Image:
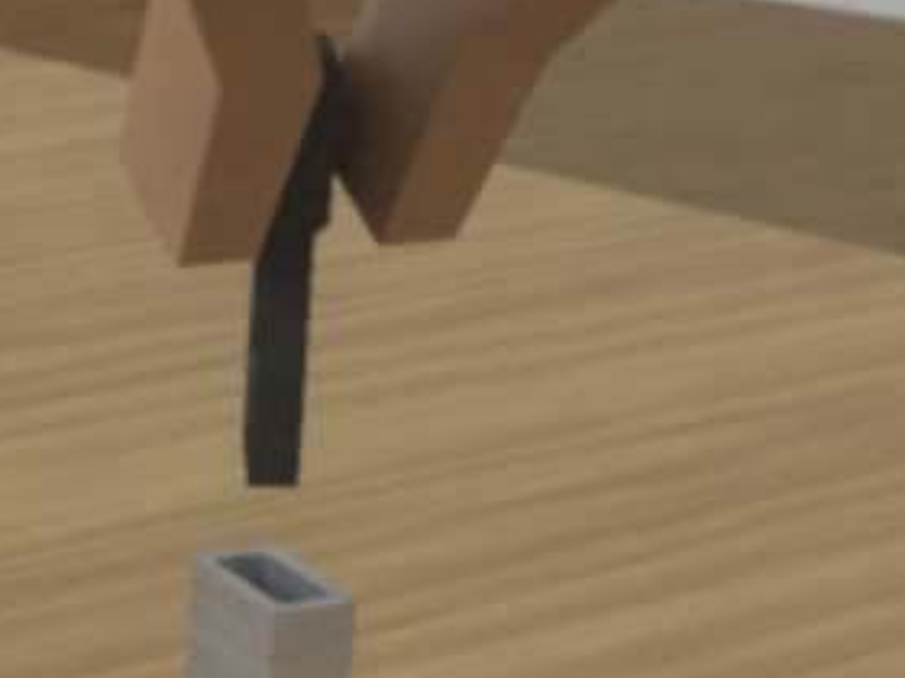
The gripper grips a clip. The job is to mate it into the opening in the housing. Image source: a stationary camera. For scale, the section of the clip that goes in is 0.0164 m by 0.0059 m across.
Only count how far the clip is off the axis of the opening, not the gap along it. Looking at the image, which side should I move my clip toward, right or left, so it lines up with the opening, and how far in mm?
Right, 1.2 mm
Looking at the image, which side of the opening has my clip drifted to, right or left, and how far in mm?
Left, 1.2 mm
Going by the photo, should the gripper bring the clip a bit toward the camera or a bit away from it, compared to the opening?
A bit away from the camera, 2.8 mm.
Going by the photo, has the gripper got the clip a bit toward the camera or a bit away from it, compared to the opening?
A bit toward the camera, 2.8 mm.
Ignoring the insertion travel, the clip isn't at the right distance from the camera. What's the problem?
It's too close to the camera.
